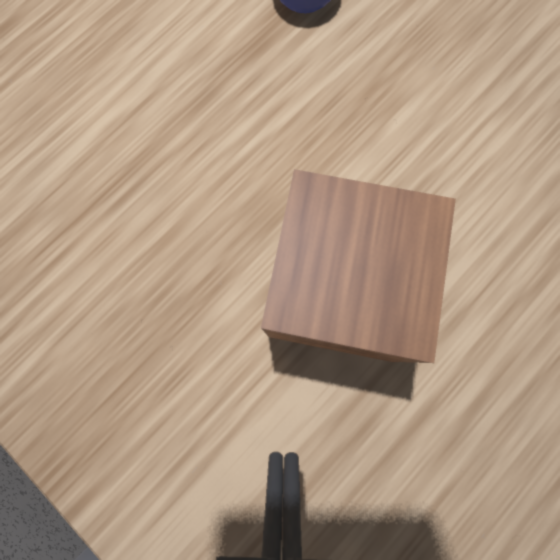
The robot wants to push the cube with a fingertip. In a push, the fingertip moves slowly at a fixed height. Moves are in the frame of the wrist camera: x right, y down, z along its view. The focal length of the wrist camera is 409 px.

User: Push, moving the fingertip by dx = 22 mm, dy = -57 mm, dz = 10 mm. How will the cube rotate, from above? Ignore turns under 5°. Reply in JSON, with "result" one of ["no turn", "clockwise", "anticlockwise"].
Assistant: {"result": "no turn"}

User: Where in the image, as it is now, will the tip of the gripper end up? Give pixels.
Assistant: (342, 310)

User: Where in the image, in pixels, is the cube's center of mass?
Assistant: (348, 277)

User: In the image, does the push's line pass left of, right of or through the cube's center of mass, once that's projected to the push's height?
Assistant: Through it
